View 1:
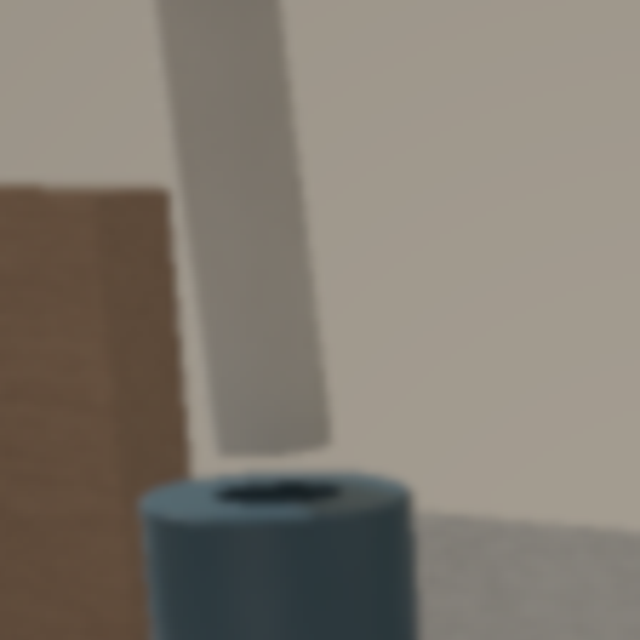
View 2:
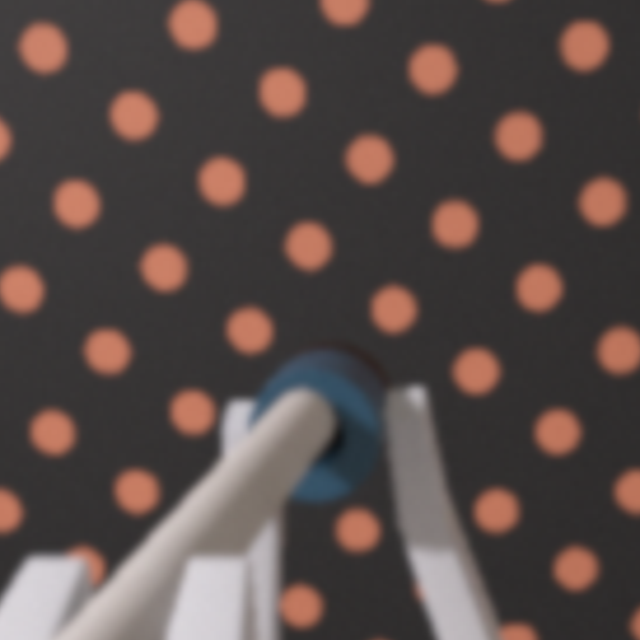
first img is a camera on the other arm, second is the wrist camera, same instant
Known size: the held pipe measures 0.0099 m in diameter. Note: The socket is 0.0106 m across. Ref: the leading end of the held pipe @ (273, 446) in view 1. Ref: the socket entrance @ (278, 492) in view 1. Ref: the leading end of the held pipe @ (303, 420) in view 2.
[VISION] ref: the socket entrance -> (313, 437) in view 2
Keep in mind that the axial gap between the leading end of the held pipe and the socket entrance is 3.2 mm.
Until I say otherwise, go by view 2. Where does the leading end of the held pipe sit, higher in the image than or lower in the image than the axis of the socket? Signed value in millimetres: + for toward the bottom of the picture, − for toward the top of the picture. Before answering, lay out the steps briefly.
Tip at (303, 420), socket at (313, 437)
Gap along the axis ≈ 3.2 mm
Pushed straight in, it lands at (305, 417)
Its miss has a component of 19.9 px toward the top of the picture
Scale that way ≈ 6.02 px/mm
Offset = 19.9 / 6.02 = 3.3 mm
Answer: -3.3
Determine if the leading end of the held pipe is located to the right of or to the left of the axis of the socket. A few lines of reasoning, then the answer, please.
Tip at (303, 420), socket at (313, 437)
Gap along the axis ≈ 3.2 mm
Pushed straight in, it lands at (305, 417)
Its miss has a component of 7.5 px to the left
Scale that way ≈ 6.08 px/mm
Offset = 7.5 / 6.08 = 1.2 mm
Answer: Left
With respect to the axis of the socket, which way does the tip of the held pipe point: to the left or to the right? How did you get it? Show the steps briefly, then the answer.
Tip at (303, 420)
50 mm back along its center line: (239, 498)
If it were straight, that would be at (258, 490)
The difference has a component of 19.4 px to the left
At about 7.53 px/mm, that's 19.4 / 7.53 = 2.6 mm
Its rear end leans asin(2.6 / 50) = 3° that way, so its tip points to the right
Answer: Right
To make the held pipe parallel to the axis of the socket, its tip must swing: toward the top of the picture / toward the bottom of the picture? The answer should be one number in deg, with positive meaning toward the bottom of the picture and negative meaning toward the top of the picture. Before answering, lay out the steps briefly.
Tip at (303, 420)
50 mm back along its center line: (239, 498)
If it were straight, that would be at (258, 490)
The difference has a component of 8.5 px toward the bottom of the picture
At about 7.37 px/mm, that's 8.5 / 7.37 = 1.2 mm
Its rear end leans asin(1.2 / 50) = 1° that way, so its tip points toward the top of the picture
Answer: 1
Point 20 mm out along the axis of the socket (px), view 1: (260, 243)
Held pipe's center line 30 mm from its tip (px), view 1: (224, 68)
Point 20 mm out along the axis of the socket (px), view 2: (298, 462)
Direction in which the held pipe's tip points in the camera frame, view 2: [0.07, -0.32, 0.95]
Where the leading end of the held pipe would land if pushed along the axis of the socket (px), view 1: (275, 485)
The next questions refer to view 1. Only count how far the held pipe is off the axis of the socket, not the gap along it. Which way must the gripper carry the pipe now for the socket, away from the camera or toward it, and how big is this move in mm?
Toward the camera, 3.5 mm.
